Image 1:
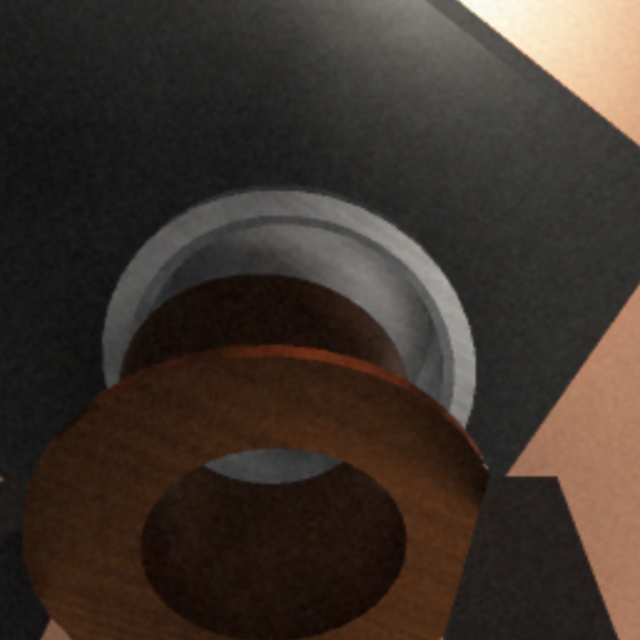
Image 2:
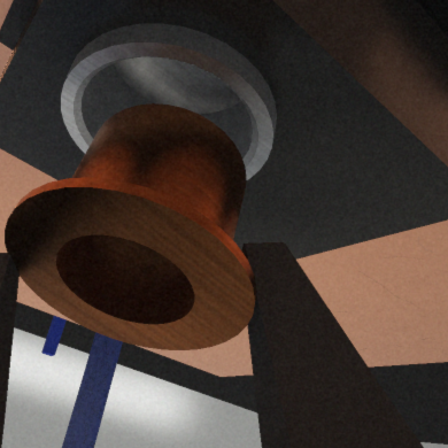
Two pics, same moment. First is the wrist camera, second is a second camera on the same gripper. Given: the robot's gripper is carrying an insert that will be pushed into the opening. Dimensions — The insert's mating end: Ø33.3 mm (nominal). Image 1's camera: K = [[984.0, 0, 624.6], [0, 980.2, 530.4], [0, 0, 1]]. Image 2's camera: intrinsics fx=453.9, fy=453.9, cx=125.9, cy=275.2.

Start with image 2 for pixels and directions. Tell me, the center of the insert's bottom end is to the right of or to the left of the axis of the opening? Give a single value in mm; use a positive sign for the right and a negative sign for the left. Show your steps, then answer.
Leading end at (165, 174), opening at (162, 134)
Gap along the axis ≈ 10.1 mm
Pushed straight in, it lands at (176, 136)
Its miss has a component of 13.7 px to the right
Scale that way ≈ 4.57 px/mm
Offset = 13.7 / 4.57 = 3.0 mm
So: 3.0
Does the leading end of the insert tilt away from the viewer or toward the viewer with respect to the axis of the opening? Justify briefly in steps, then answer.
If it were straight, the insert would be seen about 56° from end-on
It's seen about 44° from end-on
Its back end leans 56 - 44 = 12° toward the viewer, so its leading end points away from the viewer
So: Away
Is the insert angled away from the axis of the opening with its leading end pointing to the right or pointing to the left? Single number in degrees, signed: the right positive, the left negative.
4
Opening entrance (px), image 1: (299, 374)
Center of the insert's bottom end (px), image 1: (271, 400)
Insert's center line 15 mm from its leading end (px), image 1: (275, 471)
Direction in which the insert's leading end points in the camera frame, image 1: [-0.29, -0.63, 0.72]
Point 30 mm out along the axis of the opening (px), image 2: (128, 254)
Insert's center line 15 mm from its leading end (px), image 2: (145, 226)
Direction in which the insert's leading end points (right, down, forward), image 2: [0.30, -0.78, 0.55]
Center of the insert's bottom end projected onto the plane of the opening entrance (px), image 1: (274, 374)
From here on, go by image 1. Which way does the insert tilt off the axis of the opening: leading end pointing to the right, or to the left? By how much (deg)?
5 degrees left
